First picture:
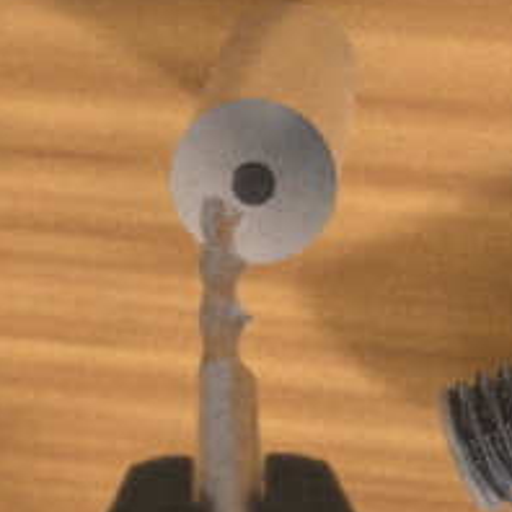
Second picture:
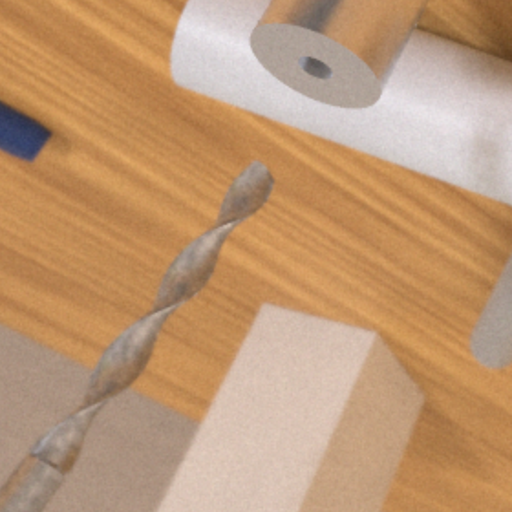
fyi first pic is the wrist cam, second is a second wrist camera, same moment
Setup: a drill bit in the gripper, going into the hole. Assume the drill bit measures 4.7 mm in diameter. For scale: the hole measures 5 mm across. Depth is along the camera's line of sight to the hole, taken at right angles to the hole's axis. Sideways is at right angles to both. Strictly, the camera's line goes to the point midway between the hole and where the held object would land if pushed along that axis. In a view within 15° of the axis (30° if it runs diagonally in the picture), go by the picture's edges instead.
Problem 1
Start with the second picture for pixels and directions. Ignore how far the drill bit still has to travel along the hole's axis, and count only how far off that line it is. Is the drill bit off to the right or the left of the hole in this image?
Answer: The right

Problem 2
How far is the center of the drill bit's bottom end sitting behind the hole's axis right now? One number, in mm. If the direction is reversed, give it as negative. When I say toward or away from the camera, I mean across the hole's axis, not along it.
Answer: 2.6

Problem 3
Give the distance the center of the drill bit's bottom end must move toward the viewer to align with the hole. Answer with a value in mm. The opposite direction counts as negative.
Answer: 2.6

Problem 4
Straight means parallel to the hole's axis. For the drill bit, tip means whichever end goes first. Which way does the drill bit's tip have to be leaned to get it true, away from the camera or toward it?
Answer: Toward

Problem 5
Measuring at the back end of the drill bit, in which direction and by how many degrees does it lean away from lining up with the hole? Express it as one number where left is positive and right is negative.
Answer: +7°

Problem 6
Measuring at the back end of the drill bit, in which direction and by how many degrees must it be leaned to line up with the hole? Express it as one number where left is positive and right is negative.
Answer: -7°
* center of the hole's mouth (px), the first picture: (253, 183)
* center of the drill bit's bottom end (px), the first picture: (223, 211)
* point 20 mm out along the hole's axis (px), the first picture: (231, 253)
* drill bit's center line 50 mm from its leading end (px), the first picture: (228, 452)
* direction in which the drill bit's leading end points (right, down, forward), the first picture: [-0.01, -0.58, 0.81]
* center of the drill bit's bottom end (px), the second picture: (264, 172)
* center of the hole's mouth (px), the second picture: (315, 67)
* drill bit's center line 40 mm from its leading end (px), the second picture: (40, 473)
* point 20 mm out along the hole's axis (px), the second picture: (242, 199)
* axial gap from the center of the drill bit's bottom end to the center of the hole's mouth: 14.7 mm
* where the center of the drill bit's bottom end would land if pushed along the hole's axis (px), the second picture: (316, 78)
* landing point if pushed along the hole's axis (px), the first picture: (240, 162)
